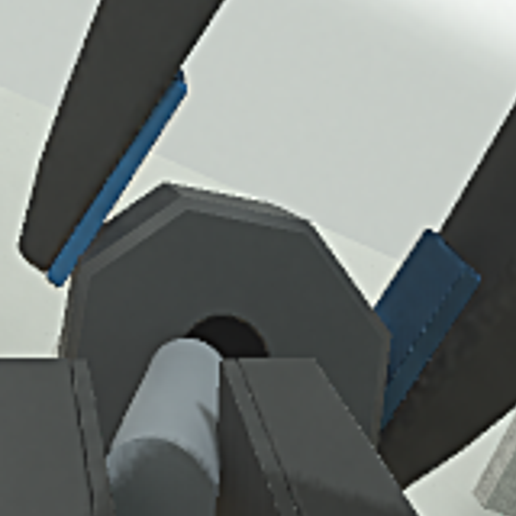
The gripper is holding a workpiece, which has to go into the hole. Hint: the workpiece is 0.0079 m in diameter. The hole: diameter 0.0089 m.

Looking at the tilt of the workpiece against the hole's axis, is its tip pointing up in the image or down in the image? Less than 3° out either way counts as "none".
none

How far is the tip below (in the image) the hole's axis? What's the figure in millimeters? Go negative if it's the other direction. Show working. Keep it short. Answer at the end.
Tip at x=189, y=380, hole at x=224, y=363
Gap along the axis ≈ 3.0 mm
Pushed straight in, it lands at x=185, y=373
Its miss has a component of 11.5 px down in the image
Scale that way ≈ 10.54 px/mm
Offset = 11.5 / 10.54 = 1.1 mm
=> 1.1

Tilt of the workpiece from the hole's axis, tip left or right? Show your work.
Tip at x=189, y=380
30 mm back along its center line: x=164, y=465
If it were straight, that would be at x=235, y=480
The difference has a component of 70.0 px left
At about 13.98 px/mm, that's 70.0 / 13.98 = 5.0 mm
Its back end leans asin(5.0 / 30) = 10° that way, so its tip points right
=> Right

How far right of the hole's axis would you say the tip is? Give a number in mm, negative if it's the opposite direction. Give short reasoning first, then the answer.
Tip at x=189, y=380, hole at x=224, y=363
Gap along the axis ≈ 3.0 mm
Pushed straight in, it lands at x=185, y=373
Its miss has a component of 39.0 px left
Scale that way ≈ 10.09 px/mm
Offset = 39.0 / 10.09 = 3.9 mm
=> -3.9

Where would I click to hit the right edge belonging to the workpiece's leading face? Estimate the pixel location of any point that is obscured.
x=230, y=383

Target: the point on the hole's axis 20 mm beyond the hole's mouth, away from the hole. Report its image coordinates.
x=258, y=416

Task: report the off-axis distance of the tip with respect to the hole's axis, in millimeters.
4.0 mm
